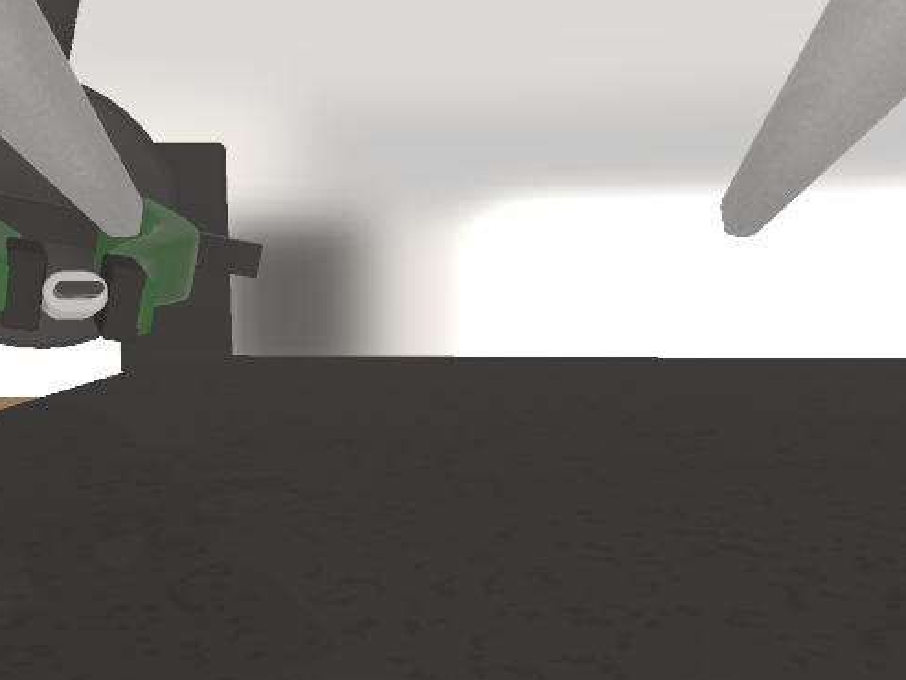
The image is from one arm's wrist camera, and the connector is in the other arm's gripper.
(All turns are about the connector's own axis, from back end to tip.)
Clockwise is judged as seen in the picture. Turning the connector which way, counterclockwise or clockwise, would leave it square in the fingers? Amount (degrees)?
9 degrees clockwise
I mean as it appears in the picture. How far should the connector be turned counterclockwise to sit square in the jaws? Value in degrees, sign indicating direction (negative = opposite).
-9
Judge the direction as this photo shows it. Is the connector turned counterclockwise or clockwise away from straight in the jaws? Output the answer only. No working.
Counterclockwise
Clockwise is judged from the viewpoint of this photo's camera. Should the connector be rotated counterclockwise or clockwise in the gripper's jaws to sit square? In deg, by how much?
9 degrees clockwise
